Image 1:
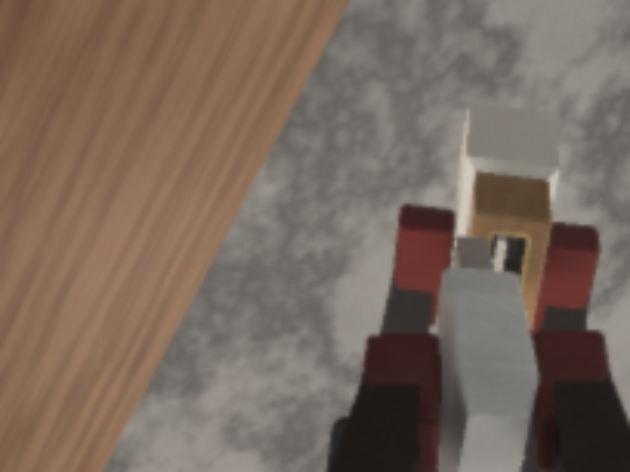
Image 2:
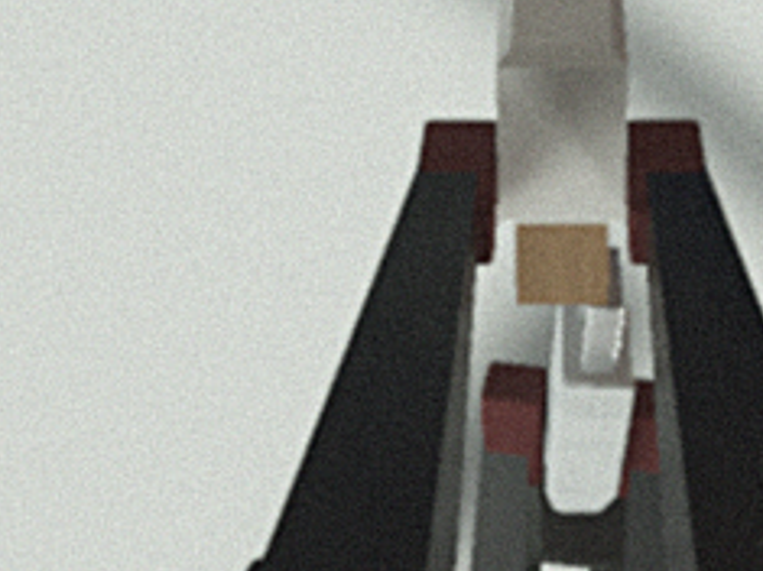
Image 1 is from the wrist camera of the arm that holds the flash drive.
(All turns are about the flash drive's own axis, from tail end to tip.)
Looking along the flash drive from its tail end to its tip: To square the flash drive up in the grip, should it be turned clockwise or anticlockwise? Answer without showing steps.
Anticlockwise
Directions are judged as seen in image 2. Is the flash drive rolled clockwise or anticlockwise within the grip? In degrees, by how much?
9° anticlockwise
